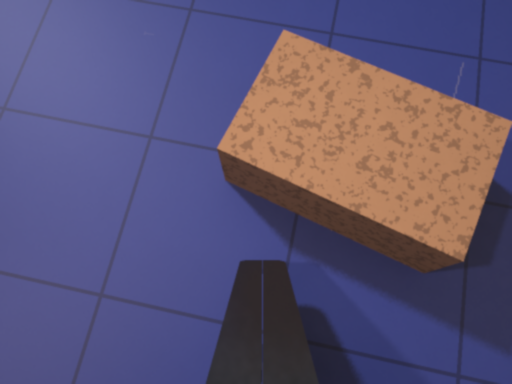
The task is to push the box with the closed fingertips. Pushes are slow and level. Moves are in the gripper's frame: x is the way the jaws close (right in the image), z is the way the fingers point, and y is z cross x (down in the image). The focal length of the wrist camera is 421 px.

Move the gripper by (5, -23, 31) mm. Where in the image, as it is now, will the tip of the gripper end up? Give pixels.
(278, 139)

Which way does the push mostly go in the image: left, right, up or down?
up

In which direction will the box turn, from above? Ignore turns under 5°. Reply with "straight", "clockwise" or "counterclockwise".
clockwise
